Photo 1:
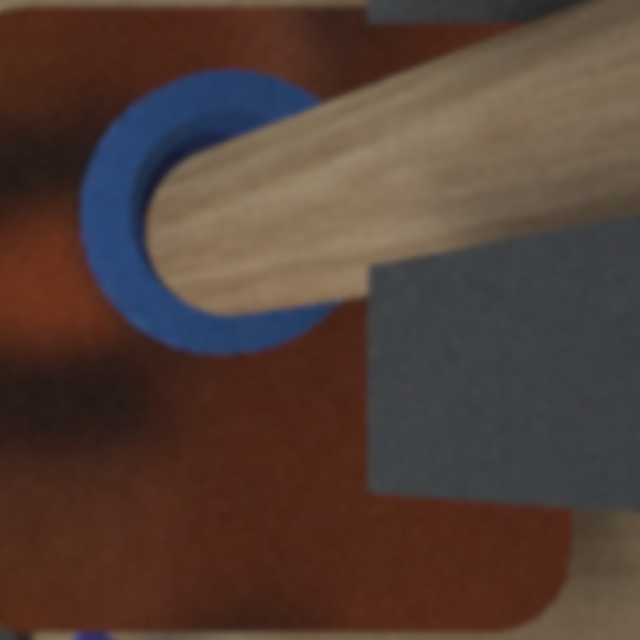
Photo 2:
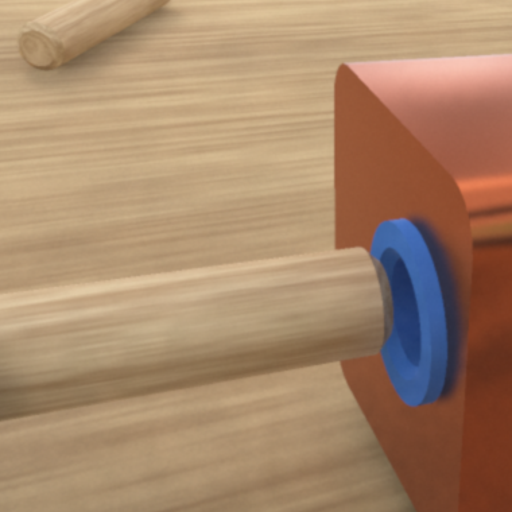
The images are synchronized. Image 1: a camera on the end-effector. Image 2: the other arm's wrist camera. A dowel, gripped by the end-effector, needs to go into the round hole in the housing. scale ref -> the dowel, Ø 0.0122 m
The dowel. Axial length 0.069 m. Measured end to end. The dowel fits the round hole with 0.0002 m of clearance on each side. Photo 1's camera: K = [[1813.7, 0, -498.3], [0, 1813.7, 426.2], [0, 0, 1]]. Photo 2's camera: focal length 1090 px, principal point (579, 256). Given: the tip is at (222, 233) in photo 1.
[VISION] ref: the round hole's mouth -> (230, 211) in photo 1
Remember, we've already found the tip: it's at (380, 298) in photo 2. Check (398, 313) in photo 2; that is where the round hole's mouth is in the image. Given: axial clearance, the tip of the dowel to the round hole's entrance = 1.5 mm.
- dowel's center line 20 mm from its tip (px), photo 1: (347, 199)
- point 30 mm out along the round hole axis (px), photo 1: (436, 150)
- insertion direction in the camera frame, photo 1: [0.00, 0.00, 1.00]
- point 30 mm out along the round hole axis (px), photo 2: (112, 360)
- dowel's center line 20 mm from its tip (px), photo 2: (196, 327)
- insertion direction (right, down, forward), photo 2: [0.89, -0.13, 0.45]
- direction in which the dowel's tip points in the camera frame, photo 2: [0.89, -0.13, 0.45]
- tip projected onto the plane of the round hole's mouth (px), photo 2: (393, 296)
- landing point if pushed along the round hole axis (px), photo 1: (214, 235)

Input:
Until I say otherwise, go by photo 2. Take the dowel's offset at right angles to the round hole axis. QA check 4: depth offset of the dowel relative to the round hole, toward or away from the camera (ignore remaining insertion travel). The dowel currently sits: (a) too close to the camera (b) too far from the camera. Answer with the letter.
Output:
b

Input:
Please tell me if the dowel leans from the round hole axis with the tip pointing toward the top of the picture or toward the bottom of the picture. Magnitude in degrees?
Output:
0.0 degrees
